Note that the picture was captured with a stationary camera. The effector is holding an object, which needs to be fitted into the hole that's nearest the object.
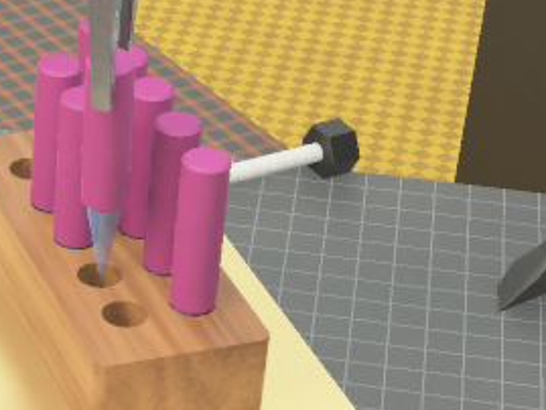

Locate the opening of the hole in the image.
(99, 275)
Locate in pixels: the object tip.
(102, 271)
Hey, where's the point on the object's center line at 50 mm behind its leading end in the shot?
(107, 133)
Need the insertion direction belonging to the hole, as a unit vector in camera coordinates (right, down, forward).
[0.00, 0.82, 0.57]
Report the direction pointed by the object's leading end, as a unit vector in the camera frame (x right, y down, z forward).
[0.04, 0.76, 0.65]
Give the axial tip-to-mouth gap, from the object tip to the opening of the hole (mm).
1.3 mm
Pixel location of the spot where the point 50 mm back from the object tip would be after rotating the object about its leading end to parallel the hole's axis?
(112, 123)
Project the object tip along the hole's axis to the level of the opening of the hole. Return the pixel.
(101, 275)
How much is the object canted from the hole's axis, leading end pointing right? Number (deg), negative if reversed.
+1.4
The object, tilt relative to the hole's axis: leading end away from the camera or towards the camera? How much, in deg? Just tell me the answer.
away, 5.9°
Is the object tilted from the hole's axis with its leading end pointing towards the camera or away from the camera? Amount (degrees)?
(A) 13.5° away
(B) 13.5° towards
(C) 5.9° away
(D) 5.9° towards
C
